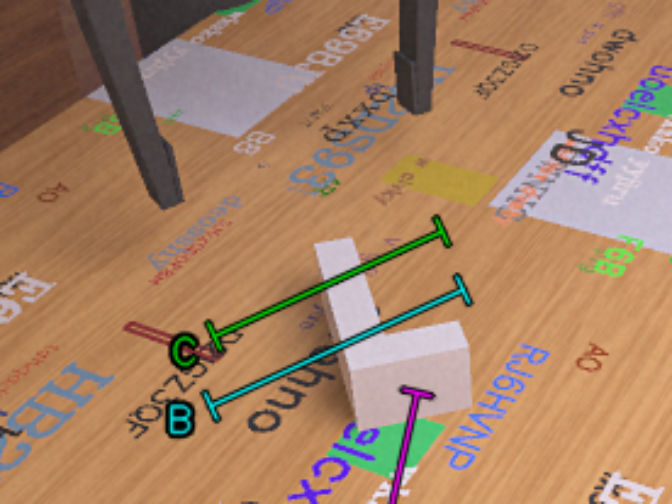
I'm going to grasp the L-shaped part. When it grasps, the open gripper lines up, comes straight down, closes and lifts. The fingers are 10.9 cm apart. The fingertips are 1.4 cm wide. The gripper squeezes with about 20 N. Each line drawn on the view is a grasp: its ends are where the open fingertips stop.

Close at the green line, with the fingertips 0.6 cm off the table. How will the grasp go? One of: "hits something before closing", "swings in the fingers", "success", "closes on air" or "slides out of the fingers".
slides out of the fingers
